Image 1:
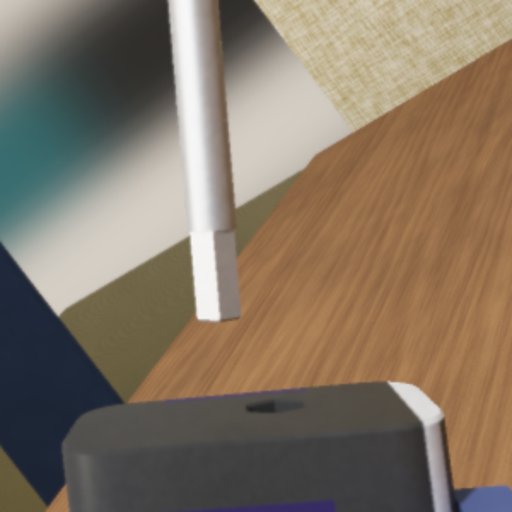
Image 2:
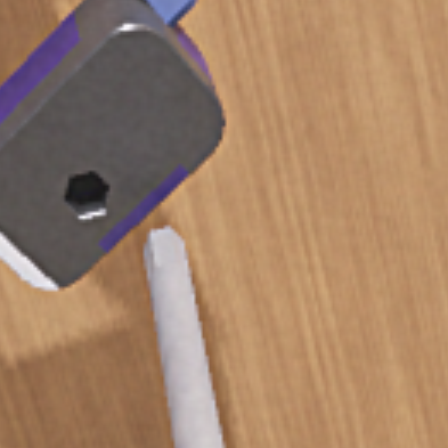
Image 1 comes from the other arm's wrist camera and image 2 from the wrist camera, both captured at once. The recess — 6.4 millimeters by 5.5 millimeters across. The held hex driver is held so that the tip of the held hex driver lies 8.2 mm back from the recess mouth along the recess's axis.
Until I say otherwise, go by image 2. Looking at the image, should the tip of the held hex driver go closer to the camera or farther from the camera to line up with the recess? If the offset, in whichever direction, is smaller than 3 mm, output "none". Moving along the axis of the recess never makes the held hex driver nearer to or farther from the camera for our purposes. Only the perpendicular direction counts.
closer
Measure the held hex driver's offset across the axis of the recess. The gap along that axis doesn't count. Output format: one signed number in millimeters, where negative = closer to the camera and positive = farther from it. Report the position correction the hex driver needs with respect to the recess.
-5.2
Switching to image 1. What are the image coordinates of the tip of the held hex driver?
(219, 318)
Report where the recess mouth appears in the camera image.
(275, 405)
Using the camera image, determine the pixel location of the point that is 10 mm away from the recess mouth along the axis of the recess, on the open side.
(263, 307)
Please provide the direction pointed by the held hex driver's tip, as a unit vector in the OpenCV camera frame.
[0.08, 1.00, -0.02]
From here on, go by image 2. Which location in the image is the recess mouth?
(87, 195)
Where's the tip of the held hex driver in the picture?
(163, 244)
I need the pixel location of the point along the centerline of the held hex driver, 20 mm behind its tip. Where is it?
(177, 324)
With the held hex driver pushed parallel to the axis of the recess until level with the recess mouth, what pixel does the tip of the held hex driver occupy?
(155, 215)
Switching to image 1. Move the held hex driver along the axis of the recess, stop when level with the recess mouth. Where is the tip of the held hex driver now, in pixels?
(228, 392)
